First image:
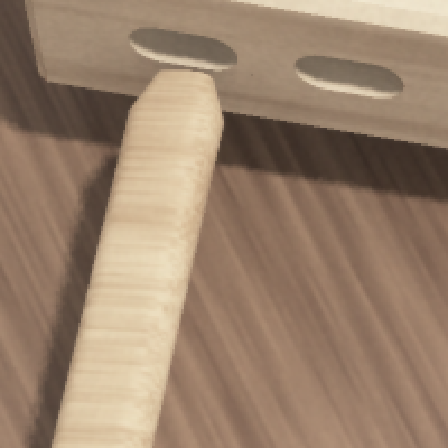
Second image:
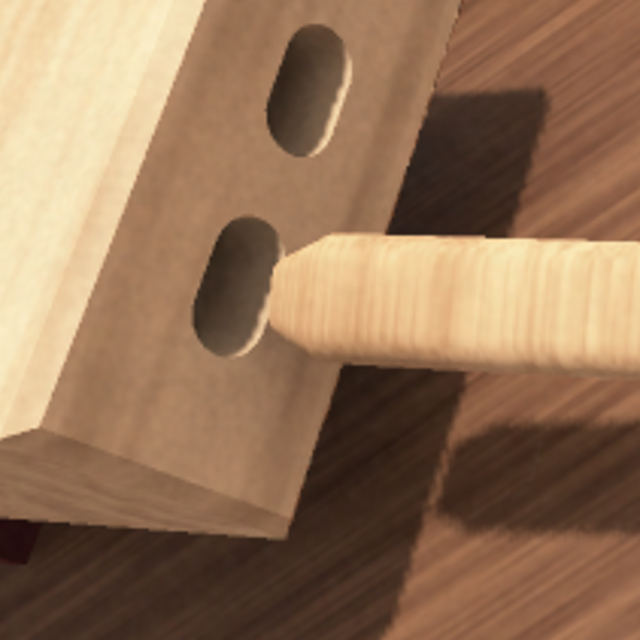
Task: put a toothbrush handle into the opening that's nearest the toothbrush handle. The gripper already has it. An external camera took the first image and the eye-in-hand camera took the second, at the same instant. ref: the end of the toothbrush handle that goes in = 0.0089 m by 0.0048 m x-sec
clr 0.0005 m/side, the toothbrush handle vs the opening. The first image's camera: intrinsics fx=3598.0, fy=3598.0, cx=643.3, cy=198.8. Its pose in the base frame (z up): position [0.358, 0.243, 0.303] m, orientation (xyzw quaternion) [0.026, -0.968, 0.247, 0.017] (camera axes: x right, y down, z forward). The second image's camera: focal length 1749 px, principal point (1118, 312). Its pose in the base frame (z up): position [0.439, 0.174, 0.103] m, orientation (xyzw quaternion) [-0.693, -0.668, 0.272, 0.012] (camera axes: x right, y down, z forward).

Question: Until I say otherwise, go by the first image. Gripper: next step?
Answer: Swing the toothbrush handle's back end 6 degrees closer to the camera, pivoting on its leading end. Twist it 16 degrees clockwise, as seen from its back end. Shift the toothbrush handle 0.8 mm left and 2.4 mm closer to the camera. Then guide it straight in.
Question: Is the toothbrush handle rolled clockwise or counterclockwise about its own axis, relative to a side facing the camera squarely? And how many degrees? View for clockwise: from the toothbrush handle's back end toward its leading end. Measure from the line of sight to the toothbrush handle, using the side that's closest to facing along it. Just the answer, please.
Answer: Counterclockwise, 27 degrees
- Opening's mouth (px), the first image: (183, 49)
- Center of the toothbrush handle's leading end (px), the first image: (185, 77)
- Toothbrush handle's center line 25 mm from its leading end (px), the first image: (127, 334)
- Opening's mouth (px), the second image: (240, 286)
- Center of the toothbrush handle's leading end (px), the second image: (285, 296)
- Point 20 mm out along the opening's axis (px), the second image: (468, 286)
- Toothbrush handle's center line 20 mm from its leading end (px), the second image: (535, 306)
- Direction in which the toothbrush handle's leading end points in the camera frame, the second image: [-0.96, -0.04, 0.29]
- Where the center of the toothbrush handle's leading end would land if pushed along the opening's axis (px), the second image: (270, 296)
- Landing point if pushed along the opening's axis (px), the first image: (189, 64)
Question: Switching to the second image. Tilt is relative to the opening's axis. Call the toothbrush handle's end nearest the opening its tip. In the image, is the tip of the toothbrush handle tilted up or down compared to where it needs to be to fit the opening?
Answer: up
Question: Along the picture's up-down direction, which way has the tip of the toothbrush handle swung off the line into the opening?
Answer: Upward
